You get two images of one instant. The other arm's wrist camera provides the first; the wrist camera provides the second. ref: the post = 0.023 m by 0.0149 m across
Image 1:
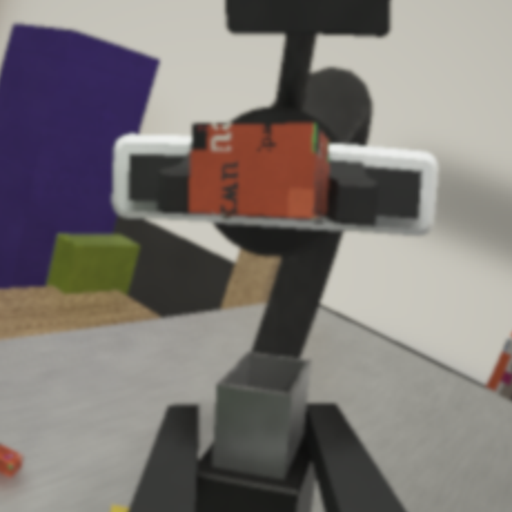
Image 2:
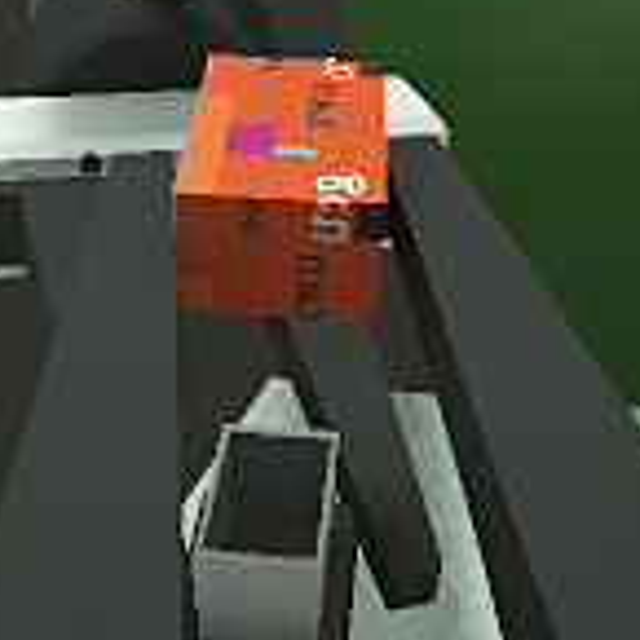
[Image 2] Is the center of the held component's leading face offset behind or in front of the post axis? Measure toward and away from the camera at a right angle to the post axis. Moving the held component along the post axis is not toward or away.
Behind
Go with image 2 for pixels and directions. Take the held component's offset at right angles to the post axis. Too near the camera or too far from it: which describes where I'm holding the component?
Too far from it.
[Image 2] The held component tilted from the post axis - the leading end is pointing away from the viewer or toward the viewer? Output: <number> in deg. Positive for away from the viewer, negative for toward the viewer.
1.5
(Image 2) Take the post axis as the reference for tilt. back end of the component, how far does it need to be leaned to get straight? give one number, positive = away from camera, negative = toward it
+1.5°
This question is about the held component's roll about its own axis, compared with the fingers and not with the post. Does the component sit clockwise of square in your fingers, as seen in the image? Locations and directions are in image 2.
Yes
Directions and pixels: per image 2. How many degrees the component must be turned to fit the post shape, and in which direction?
2.3° clockwise
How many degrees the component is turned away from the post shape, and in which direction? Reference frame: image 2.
2.3° counterclockwise
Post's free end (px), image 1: [267, 371]
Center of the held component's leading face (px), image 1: [265, 214]
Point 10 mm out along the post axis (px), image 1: [270, 325]
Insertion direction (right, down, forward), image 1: [-0.04, 0.99, 0.16]
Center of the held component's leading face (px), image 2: [284, 235]
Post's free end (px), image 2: [269, 492]
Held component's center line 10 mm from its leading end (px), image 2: [287, 160]
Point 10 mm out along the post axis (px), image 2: [270, 436]
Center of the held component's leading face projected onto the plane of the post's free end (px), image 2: [281, 441]
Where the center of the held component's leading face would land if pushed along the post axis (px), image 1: [255, 385]
